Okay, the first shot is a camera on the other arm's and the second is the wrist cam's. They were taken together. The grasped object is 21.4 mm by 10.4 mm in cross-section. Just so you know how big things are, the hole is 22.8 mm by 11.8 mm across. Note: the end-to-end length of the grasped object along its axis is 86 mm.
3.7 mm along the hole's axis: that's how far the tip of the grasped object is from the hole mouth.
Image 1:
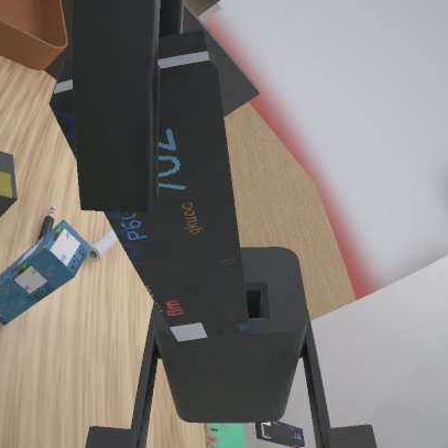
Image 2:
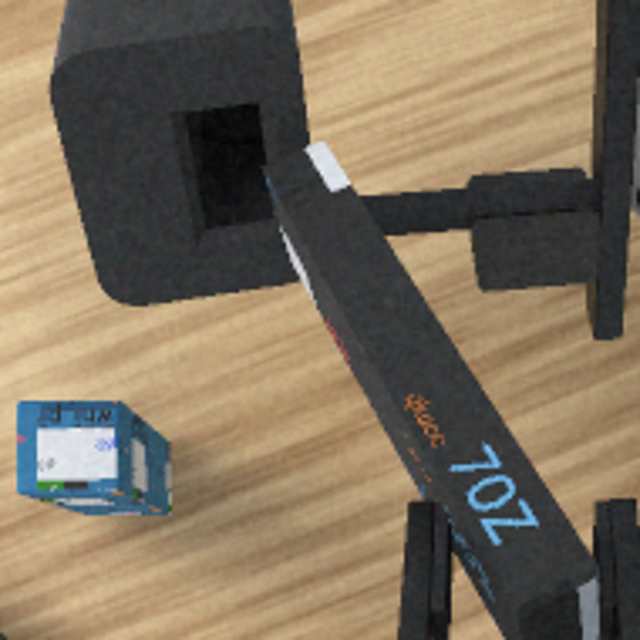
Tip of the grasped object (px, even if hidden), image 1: (212, 321)
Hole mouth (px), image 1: (227, 300)
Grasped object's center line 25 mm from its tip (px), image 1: (199, 282)
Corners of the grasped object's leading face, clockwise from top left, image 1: (178, 312), (242, 302), (247, 329), (181, 339)
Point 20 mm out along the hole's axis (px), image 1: (226, 256)
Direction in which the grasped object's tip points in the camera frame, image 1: [0.08, 0.57, 0.82]
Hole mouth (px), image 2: (231, 174)
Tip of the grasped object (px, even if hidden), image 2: (305, 200)
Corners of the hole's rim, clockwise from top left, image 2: (183, 119), (259, 108), (276, 226), (206, 236)
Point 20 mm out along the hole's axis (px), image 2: (236, 250)
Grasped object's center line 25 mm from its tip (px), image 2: (364, 300)
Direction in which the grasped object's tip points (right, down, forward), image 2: [-0.47, -0.63, 0.62]
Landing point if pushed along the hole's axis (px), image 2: (303, 187)
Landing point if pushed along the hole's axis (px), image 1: (212, 328)
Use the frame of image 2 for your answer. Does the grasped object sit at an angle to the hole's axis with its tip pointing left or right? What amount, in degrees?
Left, 15°
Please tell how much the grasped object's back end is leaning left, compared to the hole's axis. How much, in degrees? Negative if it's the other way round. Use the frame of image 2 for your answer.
-15
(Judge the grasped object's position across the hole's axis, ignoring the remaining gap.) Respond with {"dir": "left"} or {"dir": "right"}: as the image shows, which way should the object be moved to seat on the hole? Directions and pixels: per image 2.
{"dir": "left"}
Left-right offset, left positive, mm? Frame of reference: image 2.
-11.3 mm
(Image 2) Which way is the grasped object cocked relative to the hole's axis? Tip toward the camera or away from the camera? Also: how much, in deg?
Toward, 4°
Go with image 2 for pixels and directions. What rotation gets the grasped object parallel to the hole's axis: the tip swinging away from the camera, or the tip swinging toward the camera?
Away
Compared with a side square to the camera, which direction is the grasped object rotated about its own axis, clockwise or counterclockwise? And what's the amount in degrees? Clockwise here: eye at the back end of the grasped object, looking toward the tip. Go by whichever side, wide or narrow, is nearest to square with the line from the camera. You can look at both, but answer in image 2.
Clockwise, 10°
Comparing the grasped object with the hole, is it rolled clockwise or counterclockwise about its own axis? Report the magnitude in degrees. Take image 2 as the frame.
Counterclockwise, 7°
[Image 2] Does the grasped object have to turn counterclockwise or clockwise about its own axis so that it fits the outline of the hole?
Clockwise
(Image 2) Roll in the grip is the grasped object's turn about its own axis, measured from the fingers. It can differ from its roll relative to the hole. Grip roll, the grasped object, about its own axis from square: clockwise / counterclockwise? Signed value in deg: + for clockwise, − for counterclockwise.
-5
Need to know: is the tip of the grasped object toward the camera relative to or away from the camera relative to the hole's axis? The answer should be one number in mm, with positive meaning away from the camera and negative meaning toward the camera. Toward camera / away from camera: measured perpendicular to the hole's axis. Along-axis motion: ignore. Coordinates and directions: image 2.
4.0
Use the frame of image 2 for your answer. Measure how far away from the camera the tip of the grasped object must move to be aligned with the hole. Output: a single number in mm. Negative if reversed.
-4.0
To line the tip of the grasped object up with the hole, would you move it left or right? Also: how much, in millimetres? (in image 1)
Right, 4.9 mm
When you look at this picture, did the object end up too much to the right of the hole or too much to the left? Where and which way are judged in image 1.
left
